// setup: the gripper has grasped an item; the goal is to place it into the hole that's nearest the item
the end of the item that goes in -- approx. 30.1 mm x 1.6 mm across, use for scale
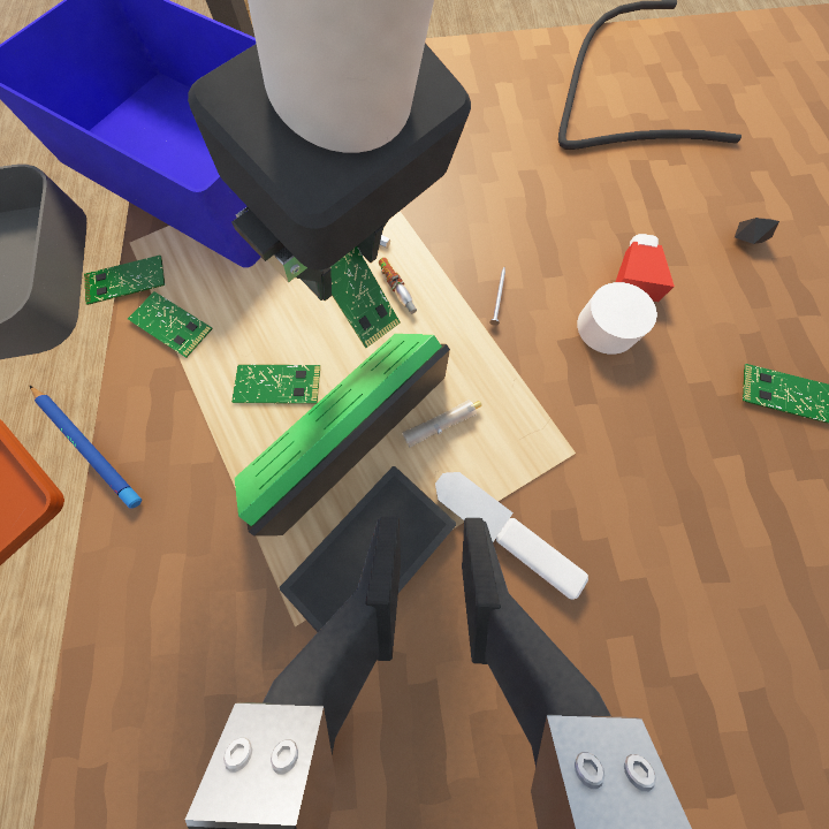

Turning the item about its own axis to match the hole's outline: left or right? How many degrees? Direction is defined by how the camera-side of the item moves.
3° left
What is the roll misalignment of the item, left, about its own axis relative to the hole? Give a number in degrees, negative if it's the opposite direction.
-3
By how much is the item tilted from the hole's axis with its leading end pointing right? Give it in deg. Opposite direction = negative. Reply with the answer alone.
-5
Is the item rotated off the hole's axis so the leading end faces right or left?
left
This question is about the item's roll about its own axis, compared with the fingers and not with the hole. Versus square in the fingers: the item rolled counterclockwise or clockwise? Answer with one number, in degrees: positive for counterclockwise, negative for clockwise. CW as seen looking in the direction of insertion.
3
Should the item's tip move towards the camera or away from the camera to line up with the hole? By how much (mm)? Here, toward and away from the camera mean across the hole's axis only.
Hard to tell from this view: somewhere between 7.0 mm towards and 5.0 mm away. A closer look or another angle would help.
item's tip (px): (383,335)
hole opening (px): (387,355)
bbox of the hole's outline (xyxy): [370, 340, 404, 371]
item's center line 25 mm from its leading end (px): (362,301)
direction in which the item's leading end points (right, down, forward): [0.48, 0.77, 0.42]
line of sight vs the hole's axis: 73°
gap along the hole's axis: 12.5 mm
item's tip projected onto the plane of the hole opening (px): (394,350)
